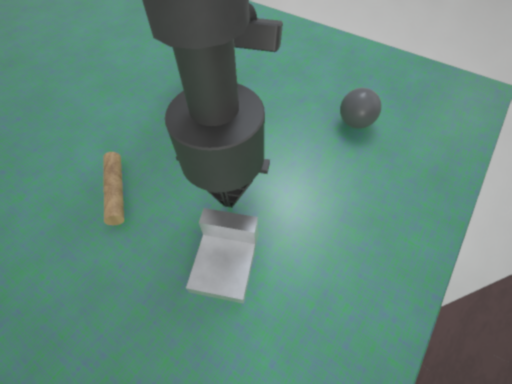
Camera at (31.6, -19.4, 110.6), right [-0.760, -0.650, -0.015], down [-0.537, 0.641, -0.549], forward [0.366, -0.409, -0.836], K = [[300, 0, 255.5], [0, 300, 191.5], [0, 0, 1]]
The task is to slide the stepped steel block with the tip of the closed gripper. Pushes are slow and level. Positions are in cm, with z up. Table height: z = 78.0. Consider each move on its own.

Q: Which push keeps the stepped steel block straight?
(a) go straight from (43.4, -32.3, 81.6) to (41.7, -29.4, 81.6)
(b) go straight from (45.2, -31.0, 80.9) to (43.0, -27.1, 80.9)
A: (b)

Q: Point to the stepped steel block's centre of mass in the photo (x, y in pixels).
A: (226, 249)
